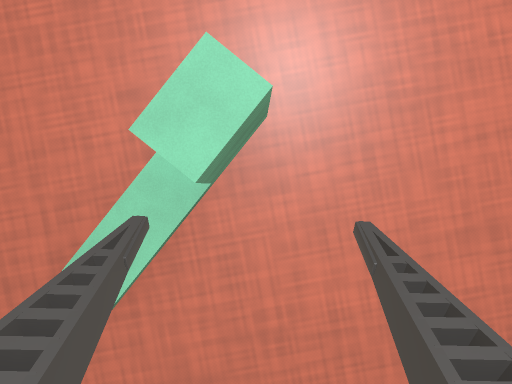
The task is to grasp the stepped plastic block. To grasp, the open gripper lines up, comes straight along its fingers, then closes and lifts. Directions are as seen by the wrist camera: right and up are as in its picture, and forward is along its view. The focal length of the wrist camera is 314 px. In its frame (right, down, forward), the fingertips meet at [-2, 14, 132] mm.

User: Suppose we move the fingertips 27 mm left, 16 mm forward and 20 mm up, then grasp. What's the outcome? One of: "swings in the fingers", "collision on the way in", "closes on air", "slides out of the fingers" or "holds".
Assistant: slides out of the fingers

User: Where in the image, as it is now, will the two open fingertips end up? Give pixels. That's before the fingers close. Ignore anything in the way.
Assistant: [103, 176] and [286, 180]

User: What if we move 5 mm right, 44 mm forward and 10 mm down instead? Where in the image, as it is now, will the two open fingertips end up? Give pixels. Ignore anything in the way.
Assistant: [184, 231] and [338, 235]
